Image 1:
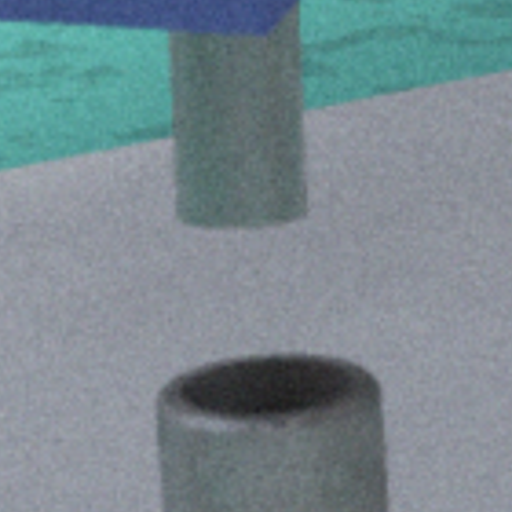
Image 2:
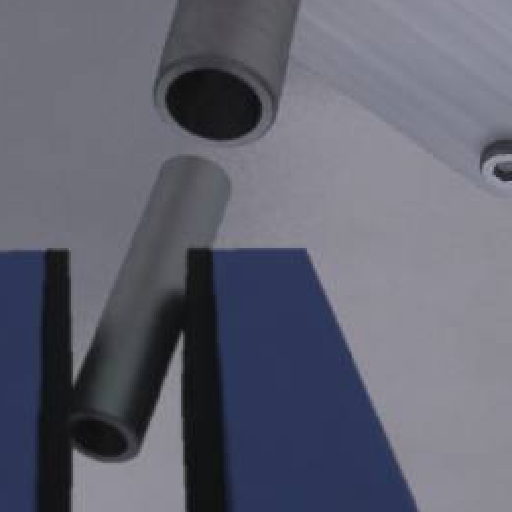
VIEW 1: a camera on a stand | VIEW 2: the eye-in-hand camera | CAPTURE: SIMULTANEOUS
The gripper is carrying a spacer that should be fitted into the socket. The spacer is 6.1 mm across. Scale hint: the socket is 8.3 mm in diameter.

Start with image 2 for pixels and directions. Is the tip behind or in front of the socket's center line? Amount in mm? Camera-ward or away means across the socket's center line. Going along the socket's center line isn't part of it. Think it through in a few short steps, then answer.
Image 2: tip at (195, 181), socket at (213, 105)
Image 1: tip at (241, 215), socket at (267, 386)
Let g be the gap along the axis, d the offset away from image 2's camera, and s the offset to the right in image 2
s ≈ 0.1 mm
In image 2 it looks 6.4 mm out along the axis: 0.7 g + 0.71 d = 6.4
In image 1 it looks -0.6 mm across the axis (right is positive): -0.82 d - 0.58 s = -0.6
Solving: g = 8.5 mm, d = 0.7 mm
Answer: Behind, 0.7 mm
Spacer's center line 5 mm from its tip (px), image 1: (237, 110)
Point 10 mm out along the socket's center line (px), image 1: (253, 183)
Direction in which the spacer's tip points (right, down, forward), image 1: [0.05, 0.97, 0.22]
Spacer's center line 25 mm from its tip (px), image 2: (103, 426)
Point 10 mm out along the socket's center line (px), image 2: (192, 189)
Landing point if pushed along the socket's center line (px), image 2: (213, 111)
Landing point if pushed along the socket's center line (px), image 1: (253, 385)

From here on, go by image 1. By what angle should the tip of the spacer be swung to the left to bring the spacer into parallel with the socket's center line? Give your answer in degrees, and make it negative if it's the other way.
-2

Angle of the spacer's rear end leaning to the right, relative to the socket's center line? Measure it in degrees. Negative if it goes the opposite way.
2

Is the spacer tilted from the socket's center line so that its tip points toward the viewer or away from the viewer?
Toward

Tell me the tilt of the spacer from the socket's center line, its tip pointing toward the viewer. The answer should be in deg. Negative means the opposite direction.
5
